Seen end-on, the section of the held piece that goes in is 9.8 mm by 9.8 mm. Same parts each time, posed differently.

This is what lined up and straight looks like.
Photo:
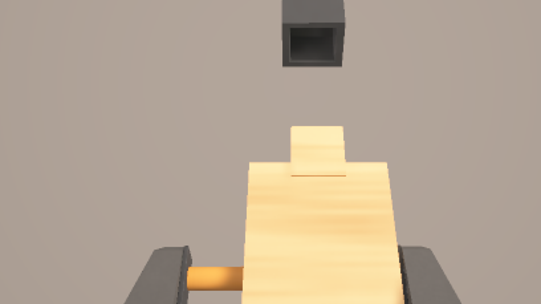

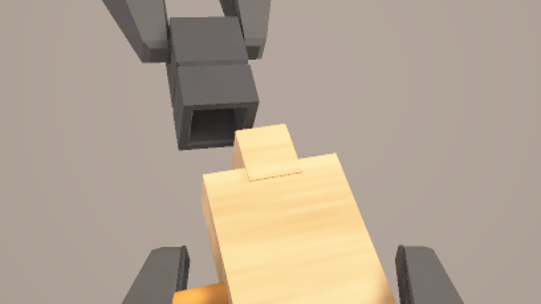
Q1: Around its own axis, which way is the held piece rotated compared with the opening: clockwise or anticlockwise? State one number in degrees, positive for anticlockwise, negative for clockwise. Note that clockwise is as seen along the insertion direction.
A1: 3
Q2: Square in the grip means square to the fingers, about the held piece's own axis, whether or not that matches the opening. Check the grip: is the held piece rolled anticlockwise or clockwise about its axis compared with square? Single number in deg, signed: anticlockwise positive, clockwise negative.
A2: -9
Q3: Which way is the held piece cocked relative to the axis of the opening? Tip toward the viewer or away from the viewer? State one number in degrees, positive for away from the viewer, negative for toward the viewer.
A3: 1
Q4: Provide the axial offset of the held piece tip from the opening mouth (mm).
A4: 2.0 mm

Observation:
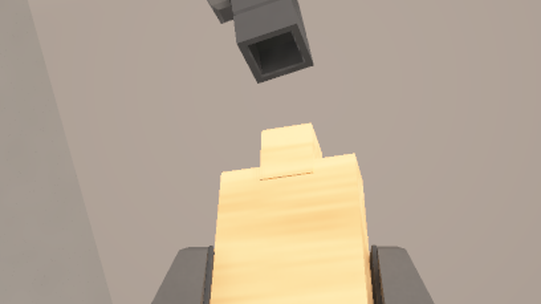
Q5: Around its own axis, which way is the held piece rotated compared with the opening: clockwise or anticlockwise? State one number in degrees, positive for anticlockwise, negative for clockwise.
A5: -3
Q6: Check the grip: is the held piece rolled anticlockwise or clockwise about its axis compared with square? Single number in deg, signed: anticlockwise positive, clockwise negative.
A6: 14
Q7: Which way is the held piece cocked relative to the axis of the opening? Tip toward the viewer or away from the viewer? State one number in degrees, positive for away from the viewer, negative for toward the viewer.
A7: -1
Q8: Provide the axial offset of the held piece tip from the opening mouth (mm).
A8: 25.0 mm

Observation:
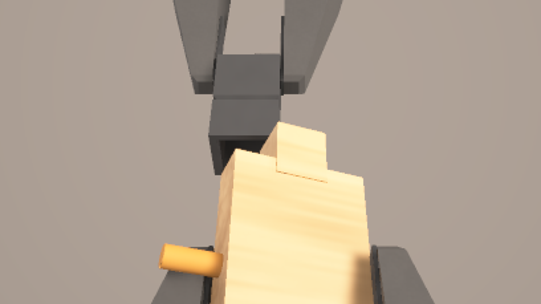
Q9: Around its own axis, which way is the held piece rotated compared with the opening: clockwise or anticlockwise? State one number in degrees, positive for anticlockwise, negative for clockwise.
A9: -22
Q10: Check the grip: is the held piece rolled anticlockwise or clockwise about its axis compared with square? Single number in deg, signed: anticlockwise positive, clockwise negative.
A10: -22
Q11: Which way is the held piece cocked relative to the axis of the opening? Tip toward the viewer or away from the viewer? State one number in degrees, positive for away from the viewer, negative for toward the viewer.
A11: 0
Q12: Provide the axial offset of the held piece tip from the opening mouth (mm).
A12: 1.1 mm

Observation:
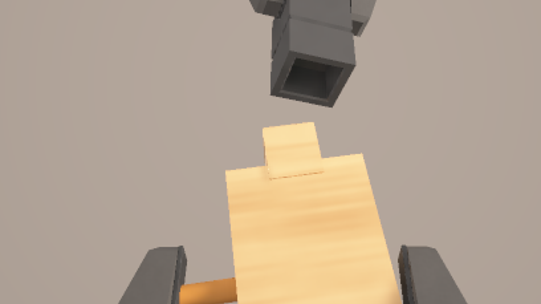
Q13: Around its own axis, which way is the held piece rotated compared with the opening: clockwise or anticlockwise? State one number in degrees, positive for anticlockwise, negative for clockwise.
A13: 17
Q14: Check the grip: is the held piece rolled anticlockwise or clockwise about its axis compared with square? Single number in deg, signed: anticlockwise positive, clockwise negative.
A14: 0
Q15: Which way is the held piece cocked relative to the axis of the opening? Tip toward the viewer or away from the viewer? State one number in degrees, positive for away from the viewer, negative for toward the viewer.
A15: -2
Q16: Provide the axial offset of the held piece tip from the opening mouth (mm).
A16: 12.3 mm

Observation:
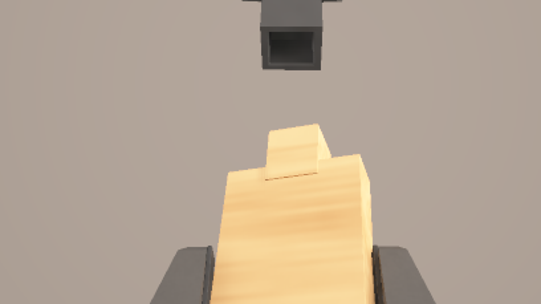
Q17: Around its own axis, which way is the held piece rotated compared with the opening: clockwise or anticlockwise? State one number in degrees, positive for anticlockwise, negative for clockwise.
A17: 17
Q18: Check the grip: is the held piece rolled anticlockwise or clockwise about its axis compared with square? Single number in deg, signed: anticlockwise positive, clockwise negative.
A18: 17
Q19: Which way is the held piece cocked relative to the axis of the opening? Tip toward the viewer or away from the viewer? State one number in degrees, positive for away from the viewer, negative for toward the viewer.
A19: 0
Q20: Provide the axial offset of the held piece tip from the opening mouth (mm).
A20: 27.8 mm

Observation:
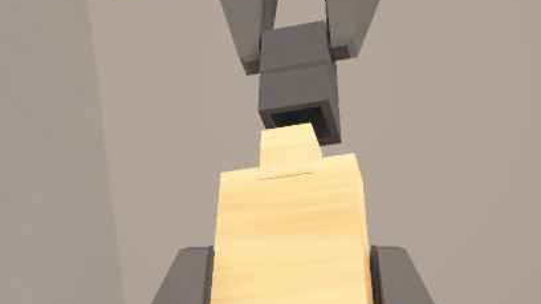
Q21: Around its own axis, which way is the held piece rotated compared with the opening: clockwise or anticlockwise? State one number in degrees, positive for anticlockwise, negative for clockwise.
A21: 0
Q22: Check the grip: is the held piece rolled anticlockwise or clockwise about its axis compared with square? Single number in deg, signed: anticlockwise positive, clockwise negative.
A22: 14
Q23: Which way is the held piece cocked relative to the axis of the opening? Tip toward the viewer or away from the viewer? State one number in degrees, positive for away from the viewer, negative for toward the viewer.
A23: -1
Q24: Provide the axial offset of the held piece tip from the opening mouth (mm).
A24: 2.7 mm

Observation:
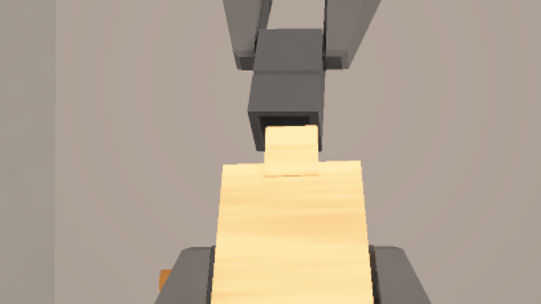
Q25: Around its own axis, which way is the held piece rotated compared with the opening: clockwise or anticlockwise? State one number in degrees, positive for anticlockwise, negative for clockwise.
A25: -2
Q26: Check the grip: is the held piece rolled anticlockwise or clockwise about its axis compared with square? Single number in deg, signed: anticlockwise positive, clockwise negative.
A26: 3
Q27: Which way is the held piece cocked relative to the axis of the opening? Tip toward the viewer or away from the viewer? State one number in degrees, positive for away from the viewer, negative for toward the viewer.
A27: 3
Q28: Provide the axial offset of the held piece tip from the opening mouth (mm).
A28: 3.3 mm
